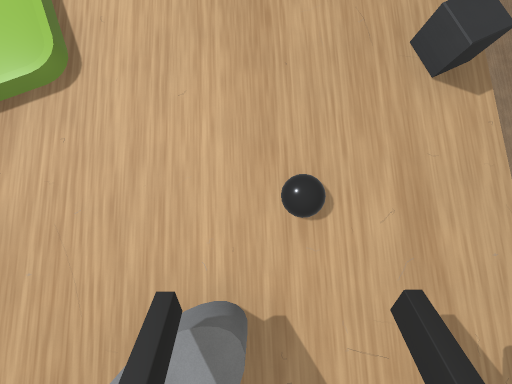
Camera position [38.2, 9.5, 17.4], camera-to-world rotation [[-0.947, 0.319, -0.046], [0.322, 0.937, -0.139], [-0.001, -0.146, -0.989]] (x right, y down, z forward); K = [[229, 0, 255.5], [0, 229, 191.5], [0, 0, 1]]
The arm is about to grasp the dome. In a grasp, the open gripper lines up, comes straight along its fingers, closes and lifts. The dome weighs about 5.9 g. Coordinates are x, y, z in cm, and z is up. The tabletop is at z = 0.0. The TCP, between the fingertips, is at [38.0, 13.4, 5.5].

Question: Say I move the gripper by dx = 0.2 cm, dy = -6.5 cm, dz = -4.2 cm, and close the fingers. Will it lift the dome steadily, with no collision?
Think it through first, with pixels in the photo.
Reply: Open fingertips: [169, 191] and [319, 190]
Their height above the table: 1.4 cm
Way in: a finger hits the dome at [319, 204].
Answer: No

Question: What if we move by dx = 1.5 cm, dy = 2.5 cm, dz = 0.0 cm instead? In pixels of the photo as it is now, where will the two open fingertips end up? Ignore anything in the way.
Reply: [162, 367] and [388, 366]

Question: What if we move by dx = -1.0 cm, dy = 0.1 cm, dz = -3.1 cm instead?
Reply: [210, 281] and [381, 280]

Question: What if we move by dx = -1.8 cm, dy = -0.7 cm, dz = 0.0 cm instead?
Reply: [210, 274] and [424, 273]
